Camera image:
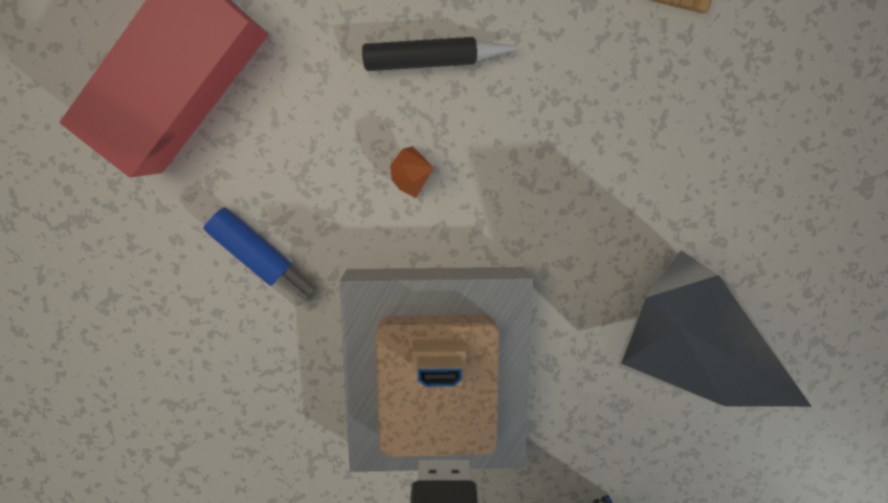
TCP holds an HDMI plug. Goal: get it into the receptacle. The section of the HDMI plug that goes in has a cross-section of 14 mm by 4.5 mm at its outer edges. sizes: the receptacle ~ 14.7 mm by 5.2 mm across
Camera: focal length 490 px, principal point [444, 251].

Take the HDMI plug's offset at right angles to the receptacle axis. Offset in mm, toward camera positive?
-2.2 mm

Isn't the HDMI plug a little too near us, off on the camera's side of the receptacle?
No

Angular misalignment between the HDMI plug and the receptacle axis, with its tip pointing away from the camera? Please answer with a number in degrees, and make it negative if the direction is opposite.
-10

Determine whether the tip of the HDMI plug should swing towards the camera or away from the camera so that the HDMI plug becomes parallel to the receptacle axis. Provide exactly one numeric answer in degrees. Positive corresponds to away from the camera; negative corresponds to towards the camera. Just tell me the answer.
10

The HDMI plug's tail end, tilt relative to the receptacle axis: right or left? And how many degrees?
Left, 2 degrees
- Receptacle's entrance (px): [439, 377]
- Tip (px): [443, 465]
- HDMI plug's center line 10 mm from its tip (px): [443, 495]
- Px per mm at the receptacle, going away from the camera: 2.4
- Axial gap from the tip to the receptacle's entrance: 47.1 mm
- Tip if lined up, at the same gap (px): [444, 458]
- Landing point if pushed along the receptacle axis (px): [439, 383]
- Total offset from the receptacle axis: 2.2 mm
